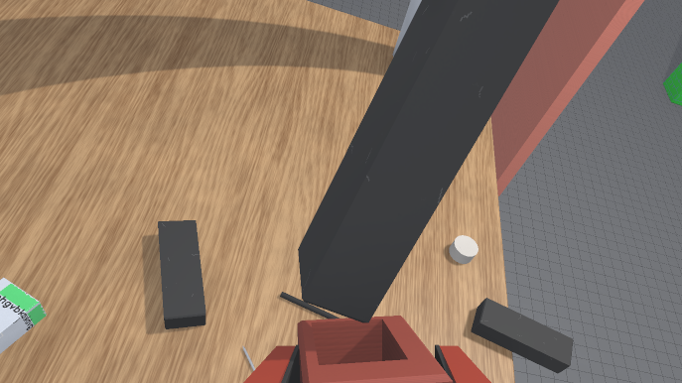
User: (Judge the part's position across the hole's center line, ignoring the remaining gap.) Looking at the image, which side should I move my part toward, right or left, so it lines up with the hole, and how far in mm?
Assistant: Right, 8.0 mm

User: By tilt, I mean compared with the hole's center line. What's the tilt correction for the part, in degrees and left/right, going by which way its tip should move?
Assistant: 27° right

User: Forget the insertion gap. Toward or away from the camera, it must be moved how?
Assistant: Toward the camera

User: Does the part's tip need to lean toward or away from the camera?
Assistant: It needs to lean toward the camera.

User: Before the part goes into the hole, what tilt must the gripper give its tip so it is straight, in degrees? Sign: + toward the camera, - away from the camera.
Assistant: +12°

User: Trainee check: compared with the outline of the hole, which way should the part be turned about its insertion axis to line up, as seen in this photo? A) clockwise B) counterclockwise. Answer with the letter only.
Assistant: A
